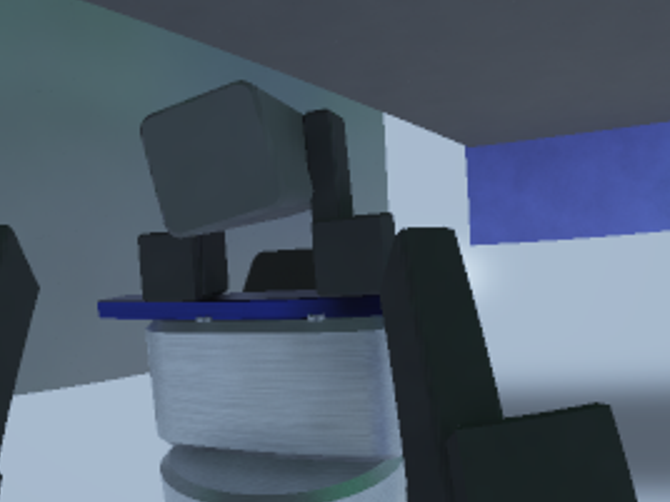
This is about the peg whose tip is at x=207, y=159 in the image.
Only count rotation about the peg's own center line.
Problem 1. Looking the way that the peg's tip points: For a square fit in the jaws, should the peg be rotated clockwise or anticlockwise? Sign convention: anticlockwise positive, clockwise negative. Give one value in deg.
11
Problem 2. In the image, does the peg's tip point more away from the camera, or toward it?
Toward
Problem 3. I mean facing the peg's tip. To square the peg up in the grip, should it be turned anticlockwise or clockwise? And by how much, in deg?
Clockwise, 11°
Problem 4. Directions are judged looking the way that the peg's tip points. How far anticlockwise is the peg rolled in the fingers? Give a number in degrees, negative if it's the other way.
-11
